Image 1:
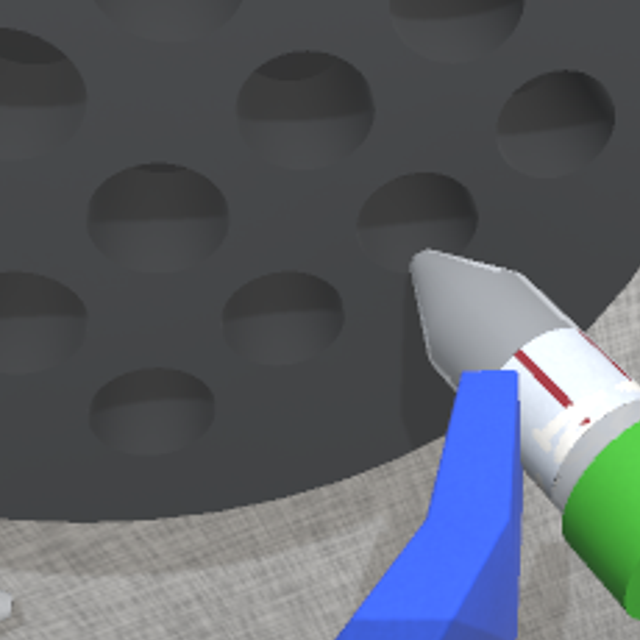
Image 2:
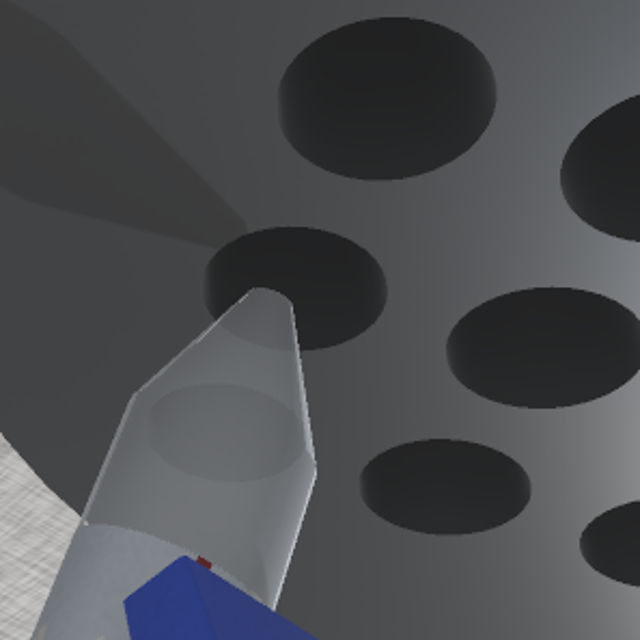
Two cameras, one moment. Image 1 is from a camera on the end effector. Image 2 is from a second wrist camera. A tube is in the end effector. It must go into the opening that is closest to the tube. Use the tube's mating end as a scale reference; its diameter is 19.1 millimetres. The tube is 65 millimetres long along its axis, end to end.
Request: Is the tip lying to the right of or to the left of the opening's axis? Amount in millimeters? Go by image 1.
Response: 1 mm left
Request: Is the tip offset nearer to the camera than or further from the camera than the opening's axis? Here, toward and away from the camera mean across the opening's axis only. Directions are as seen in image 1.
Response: Further
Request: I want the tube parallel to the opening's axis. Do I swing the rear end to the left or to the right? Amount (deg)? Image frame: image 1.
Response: 19 degrees left
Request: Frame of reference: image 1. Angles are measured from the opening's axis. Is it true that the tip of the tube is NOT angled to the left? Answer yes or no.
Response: no
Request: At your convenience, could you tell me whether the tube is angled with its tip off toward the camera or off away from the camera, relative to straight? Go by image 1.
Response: Toward
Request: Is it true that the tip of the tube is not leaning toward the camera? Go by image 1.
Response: No
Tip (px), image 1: (423, 262)
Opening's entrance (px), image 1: (418, 224)
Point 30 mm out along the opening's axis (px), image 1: (456, 346)
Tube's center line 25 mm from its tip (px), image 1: (511, 354)
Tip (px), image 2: (270, 301)
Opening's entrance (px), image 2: (292, 291)
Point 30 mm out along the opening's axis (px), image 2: (300, 527)
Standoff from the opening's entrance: 5 mm
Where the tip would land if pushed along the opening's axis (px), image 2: (269, 269)
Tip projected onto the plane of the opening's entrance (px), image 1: (418, 244)
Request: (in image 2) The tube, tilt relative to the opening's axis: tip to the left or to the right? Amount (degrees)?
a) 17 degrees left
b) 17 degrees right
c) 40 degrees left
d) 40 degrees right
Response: b
